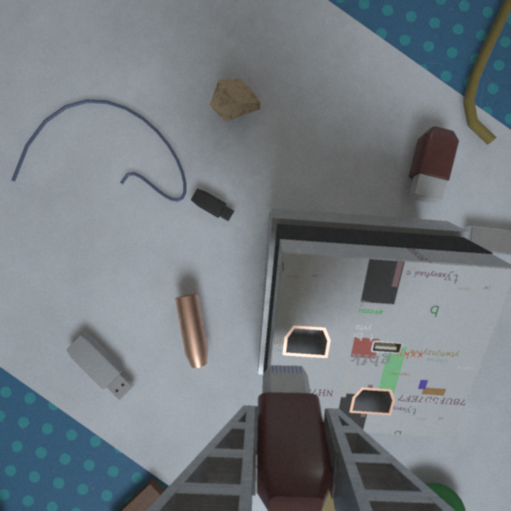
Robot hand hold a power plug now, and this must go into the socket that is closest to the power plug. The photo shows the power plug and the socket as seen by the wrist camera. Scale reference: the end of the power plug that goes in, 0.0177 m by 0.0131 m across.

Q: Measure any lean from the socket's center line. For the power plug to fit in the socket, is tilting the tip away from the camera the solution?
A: Yes
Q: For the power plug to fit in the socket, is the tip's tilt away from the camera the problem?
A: No
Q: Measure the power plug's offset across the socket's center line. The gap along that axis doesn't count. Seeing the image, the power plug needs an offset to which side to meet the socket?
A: The right
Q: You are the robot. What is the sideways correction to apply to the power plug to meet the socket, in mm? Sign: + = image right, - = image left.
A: +11.4 mm
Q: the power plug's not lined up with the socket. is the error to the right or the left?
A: to the left
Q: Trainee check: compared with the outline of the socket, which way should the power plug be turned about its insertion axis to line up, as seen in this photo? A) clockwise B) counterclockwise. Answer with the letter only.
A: A
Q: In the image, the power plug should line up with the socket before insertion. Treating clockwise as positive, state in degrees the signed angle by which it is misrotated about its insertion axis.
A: -3°
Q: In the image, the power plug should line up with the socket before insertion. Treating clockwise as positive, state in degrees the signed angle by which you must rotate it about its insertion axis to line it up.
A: +3°
